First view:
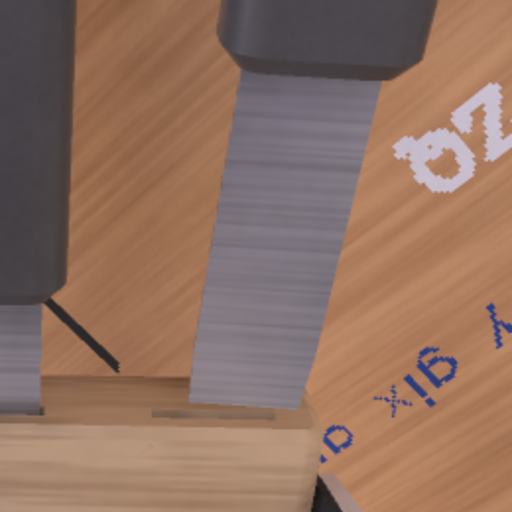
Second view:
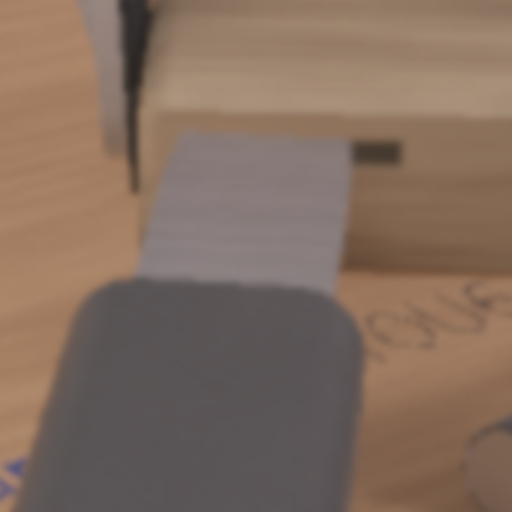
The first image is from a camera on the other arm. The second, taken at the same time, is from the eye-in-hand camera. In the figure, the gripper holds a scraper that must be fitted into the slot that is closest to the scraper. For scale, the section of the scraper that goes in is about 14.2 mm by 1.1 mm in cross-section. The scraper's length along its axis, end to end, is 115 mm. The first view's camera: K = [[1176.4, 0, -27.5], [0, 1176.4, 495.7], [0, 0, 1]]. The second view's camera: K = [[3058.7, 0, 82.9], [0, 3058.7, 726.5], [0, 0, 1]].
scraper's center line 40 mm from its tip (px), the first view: [311, 71]

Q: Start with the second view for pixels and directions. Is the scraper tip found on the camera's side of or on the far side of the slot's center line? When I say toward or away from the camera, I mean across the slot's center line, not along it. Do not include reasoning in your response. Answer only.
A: camera's side

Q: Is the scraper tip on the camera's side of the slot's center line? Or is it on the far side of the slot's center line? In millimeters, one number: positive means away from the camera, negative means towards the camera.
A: -2
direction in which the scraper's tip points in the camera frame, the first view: [-0.04, 0.80, 0.59]
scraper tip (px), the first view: [243, 404]
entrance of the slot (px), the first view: [213, 414]
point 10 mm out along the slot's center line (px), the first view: [221, 341]
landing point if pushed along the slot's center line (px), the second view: [266, 123]
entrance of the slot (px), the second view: [304, 152]

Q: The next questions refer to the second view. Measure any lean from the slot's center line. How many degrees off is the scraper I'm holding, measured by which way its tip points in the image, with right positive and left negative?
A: 3.1°

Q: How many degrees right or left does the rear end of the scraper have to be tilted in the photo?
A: 3.1° right.
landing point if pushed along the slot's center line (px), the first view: [240, 424]
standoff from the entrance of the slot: 3 mm

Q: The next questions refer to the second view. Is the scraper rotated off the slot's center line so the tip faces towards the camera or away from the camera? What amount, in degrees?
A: away, 3.7 degrees

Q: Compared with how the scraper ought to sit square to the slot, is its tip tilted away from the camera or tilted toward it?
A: Away from the camera
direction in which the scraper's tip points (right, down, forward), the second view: [0.13, -0.53, 0.84]
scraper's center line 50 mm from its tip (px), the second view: [204, 422]
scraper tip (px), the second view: [265, 138]

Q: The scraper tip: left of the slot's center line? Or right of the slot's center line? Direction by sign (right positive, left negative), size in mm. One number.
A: -3

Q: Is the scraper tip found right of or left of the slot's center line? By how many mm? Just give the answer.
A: left, 3 mm
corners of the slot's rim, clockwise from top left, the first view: [150, 408], [274, 411], [277, 420], [151, 417]
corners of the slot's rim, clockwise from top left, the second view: [207, 137], [402, 141], [400, 167], [207, 163]
